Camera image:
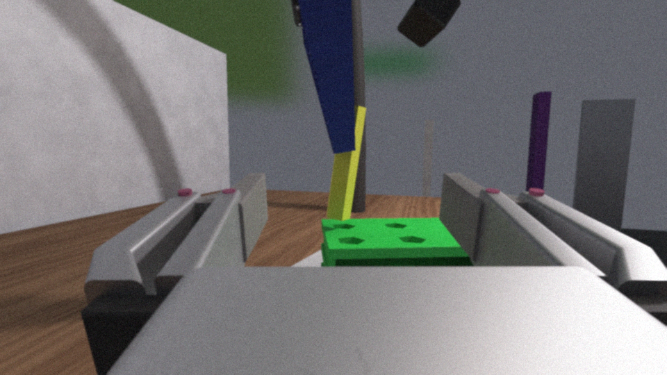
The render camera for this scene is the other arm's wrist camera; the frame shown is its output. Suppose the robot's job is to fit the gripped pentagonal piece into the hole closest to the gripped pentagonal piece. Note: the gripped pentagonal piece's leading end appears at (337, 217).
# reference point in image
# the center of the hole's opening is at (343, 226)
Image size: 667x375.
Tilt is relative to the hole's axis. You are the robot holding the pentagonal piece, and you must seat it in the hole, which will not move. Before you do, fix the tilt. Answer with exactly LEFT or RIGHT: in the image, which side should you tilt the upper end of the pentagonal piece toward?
LEFT
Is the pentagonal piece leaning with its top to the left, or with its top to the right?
Top to the right
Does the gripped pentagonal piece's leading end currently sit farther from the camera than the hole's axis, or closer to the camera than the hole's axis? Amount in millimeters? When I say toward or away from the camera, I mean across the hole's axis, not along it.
Hard to tell from this view: somewhere between 18.0 mm closer and 2.0 mm closer. A closer look or another angle would help.
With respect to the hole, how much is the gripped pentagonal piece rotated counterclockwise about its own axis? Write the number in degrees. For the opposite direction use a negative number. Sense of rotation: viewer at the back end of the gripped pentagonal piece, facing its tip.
-2.0
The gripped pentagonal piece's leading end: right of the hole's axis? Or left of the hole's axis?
Left
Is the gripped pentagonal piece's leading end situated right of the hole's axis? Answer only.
No
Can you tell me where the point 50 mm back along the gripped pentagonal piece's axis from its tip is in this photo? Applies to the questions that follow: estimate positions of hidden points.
(345, 159)
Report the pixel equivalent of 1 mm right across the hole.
1.1
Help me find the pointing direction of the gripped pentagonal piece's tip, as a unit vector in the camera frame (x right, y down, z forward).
[-0.13, 0.98, 0.18]
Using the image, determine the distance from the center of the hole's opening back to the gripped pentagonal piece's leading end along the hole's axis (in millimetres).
9.9 mm
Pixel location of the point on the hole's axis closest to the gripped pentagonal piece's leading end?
(343, 215)
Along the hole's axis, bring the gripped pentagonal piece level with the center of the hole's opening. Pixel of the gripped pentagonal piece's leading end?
(337, 228)
